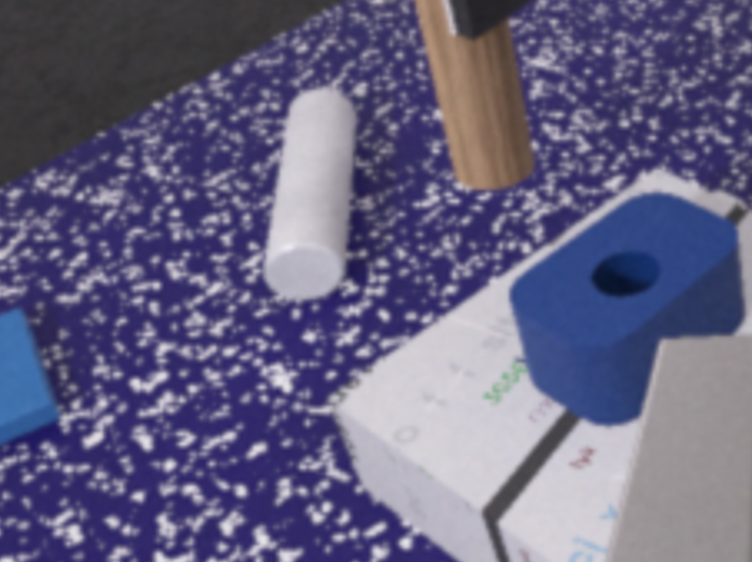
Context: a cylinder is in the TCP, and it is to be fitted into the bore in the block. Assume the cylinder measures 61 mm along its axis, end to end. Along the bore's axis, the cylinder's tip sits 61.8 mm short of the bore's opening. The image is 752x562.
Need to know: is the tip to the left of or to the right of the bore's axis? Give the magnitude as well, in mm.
25 mm left
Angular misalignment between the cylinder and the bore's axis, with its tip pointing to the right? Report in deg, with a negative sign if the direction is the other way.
-2
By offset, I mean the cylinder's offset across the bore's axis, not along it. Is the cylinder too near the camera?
Yes
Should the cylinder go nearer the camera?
No
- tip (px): (495, 168)
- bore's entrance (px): (626, 273)
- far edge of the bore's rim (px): (620, 252)
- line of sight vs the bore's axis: 50°
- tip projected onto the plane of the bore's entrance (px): (544, 365)
